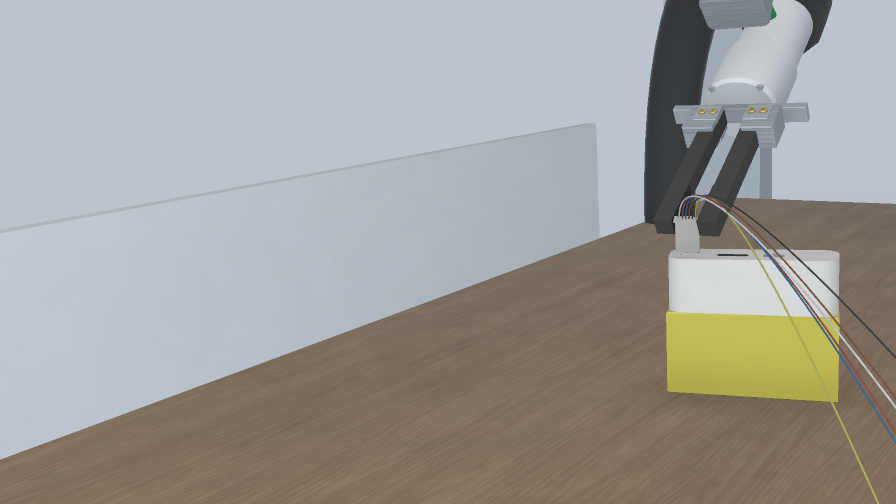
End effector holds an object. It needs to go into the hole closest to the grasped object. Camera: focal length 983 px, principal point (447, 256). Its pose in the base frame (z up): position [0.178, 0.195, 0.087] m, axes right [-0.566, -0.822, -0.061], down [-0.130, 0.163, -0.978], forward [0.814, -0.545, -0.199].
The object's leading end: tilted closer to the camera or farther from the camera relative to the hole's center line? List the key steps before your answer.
If it were straight, the object would be seen about 78° from end-on
It's seen about 58° from end-on
Its upper end leans 78 - 58 = 20° closer to the camera, so its leading end points farther from the camera
Answer: Farther

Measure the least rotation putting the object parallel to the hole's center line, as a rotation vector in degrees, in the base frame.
[15, 13, 0]

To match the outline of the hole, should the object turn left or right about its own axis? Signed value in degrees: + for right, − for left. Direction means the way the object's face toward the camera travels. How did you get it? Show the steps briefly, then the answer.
Across its leading end, its midline runs from (676, 250) to (700, 251)
Matched to the hole, that would run from (676, 250) to (700, 251)
So it's rolled about 0°
Answer: 0

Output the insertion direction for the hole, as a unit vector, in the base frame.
[0.00, 0.00, -1.00]

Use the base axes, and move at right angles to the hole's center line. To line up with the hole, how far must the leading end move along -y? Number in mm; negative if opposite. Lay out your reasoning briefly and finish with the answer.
Move right ≈ 2.8 mm, along [-0.74, -0.67, 0.00]
Move farther from the camera ≈ 4.1 mm, along [0.67, -0.74, 0.00]
y: 2.8 × -0.67 + 4.1 × -0.74 = -4.9 mm
Answer: 4.9

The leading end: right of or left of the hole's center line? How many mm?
Left, 2.8 mm

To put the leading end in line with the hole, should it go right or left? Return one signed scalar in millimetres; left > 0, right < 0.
-2.8

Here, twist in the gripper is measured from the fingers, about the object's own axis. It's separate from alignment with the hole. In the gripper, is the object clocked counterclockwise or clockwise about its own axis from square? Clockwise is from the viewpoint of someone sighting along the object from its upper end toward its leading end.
Counterclockwise

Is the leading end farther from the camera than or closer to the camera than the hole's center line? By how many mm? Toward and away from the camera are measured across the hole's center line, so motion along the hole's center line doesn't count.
Unclear from this view: probably between 14.0 mm closer and 0.0 mm. A closer look or another angle would help.

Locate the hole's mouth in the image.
(692, 254)

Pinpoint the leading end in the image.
(688, 250)

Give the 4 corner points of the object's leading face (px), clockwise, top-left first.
(676, 248), (700, 249), (699, 253), (675, 252)

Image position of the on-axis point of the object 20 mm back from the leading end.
(687, 223)

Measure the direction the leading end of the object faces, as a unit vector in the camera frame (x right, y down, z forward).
[0.14, 0.85, 0.51]

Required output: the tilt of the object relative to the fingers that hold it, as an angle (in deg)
78 degrees

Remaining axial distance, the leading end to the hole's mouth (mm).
3.4 mm

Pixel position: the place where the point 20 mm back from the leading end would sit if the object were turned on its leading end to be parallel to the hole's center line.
(687, 220)

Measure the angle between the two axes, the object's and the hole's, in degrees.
20 degrees

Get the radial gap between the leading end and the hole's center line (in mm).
5.0 mm
